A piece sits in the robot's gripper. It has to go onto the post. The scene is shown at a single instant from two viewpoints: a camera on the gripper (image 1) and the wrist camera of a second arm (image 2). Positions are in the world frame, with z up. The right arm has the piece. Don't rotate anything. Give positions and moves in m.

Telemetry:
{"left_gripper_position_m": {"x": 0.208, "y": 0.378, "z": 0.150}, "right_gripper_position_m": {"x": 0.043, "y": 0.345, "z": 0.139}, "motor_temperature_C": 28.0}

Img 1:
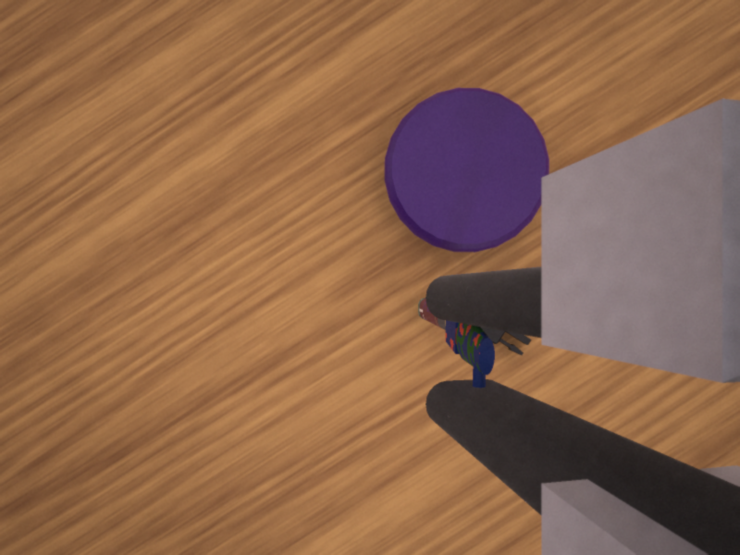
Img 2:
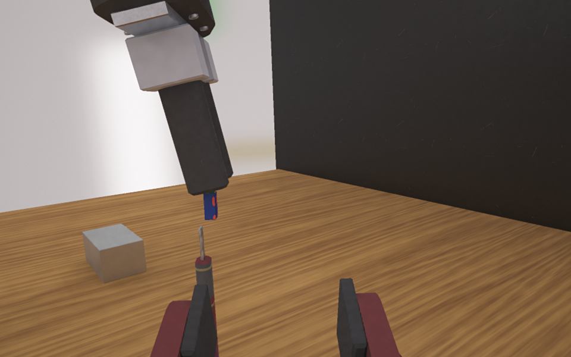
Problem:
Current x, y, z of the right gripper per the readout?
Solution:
{"x": 0.043, "y": 0.345, "z": 0.139}

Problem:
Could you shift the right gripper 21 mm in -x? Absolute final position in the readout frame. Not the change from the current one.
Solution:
{"x": 0.022, "y": 0.345, "z": 0.139}
